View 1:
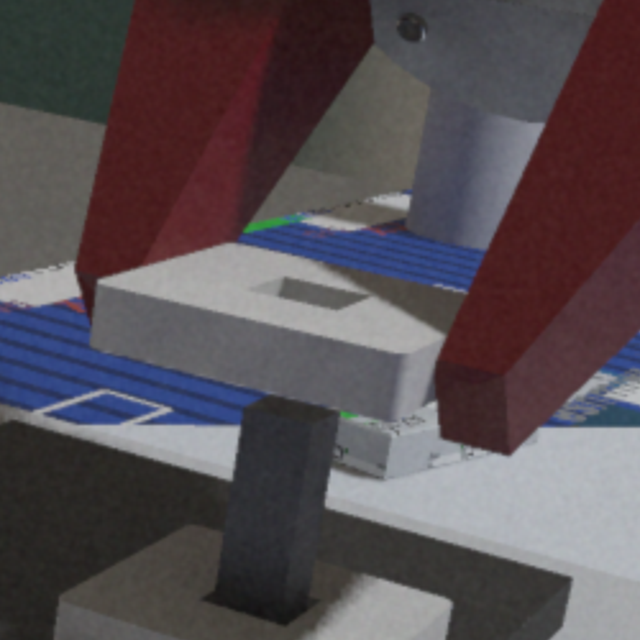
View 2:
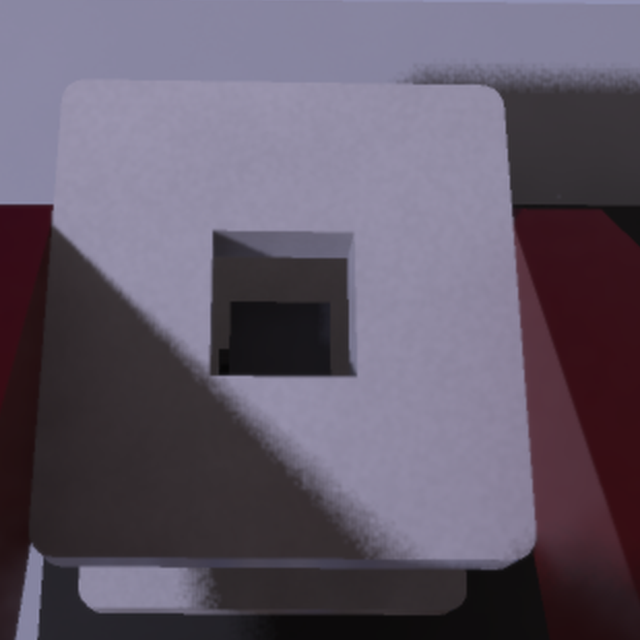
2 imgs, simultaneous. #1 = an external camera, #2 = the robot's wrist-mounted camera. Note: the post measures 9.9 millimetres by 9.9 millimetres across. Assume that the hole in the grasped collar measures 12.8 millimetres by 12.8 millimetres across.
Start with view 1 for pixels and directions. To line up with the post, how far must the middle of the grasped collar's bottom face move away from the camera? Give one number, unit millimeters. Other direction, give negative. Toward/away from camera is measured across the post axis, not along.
0.9

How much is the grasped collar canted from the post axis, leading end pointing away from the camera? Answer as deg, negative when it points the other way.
0

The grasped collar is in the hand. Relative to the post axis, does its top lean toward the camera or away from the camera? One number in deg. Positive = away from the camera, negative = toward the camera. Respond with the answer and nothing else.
0
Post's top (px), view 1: (292, 408)
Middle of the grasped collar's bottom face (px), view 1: (299, 356)
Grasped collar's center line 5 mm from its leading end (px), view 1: (305, 319)
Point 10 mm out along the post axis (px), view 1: (304, 335)
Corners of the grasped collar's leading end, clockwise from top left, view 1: (83, 347), (223, 300), (502, 364), (393, 425)
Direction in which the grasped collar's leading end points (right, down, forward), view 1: [-0.11, 0.94, 0.33]
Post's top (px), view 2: (280, 352)
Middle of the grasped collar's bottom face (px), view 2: (280, 325)
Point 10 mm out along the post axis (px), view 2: (282, 328)
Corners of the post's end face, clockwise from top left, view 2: (230, 301), (329, 302), (331, 405), (228, 404)
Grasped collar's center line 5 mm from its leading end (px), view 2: (282, 311)
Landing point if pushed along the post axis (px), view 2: (278, 343)
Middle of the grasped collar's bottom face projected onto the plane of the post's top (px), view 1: (290, 410)

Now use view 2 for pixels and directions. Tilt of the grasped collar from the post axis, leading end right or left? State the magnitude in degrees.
0 degrees
